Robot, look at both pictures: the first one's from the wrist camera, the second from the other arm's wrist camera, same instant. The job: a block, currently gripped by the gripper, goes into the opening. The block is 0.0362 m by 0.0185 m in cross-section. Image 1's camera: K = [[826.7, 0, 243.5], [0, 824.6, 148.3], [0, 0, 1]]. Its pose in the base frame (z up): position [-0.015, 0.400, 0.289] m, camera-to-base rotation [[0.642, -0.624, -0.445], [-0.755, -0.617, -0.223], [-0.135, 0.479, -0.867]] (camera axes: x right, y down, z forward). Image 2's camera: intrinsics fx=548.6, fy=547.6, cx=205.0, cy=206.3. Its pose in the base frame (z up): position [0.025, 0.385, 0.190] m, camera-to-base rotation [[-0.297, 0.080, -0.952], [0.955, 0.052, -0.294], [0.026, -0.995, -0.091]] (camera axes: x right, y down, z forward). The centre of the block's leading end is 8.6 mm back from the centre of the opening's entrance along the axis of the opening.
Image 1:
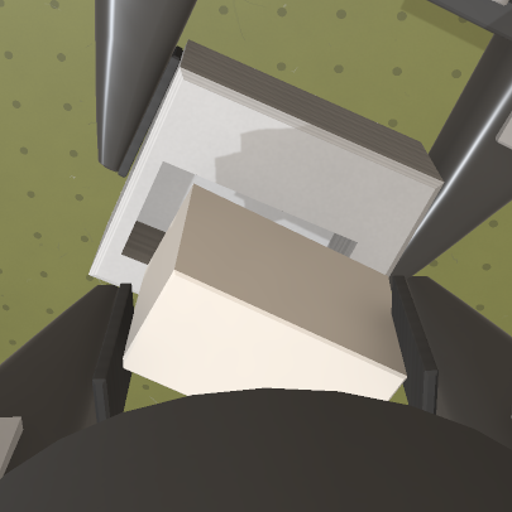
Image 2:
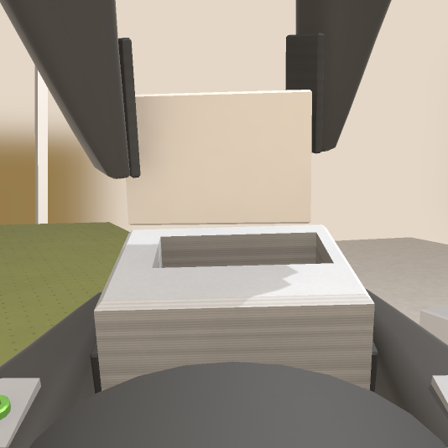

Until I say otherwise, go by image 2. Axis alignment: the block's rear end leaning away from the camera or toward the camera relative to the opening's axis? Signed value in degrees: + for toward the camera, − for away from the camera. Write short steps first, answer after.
If it were straight, the block would be seen about 73° from end-on
It's seen about 78° from end-on
Its rear end leans 78 - 73 = 5° away from the camera, so its leading end points toward the camera
Answer: -5
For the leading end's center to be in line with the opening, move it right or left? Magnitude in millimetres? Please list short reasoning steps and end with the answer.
Leading end at [220, 215], opening at [240, 248]
Gap along the axis ≈ 8.6 mm
Pushed straight in, it lands at [221, 252]
Its miss has a component of 18.9 px left
Scale that way ≈ 4.53 px/mm
Offset = 18.9 / 4.53 = 4.2 mm
Answer: right, 4.2 mm
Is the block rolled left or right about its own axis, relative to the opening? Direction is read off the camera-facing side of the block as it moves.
left
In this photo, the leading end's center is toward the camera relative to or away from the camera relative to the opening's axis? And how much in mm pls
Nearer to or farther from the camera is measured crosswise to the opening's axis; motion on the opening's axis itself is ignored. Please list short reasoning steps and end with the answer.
Image 2: leading end at [220, 215], opening at [240, 248]
Image 1: leading end at [266, 271], opening at [238, 248]
Let g be the gap along the axis, d the offset away from image 2's camera, and s the offset to the right in image 2
s ≈ -4.2 mm
In image 2 it looks 7.3 mm out along the axis: 0.94 g + 0.35 d + 0.01 s = 7.3
In image 1 it looks 3.7 mm out along the axis: 0.46 g + 0.81 d - 0.37 s = 3.7
Solving: g = 8.7 mm, d = -2.3 mm
Answer: toward, 2.3 mm
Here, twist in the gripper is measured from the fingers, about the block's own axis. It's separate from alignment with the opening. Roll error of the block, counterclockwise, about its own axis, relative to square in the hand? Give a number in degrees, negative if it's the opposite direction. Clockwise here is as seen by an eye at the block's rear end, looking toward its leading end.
-29
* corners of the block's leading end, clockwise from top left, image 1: [195, 185], [384, 275], [331, 349], [149, 266]
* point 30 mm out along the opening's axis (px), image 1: [236, 343]
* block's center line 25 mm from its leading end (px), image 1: [262, 369]
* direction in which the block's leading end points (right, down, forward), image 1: [0.05, -0.42, 0.91]
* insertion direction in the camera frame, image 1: [0.01, -0.35, 0.94]
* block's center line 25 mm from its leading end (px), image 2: [217, 96]
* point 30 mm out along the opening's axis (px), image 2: [237, 113]
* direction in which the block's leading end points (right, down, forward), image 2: [0.03, 0.98, 0.19]
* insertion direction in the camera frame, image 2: [0.03, 0.96, 0.28]
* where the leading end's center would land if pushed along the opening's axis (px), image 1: [265, 247]
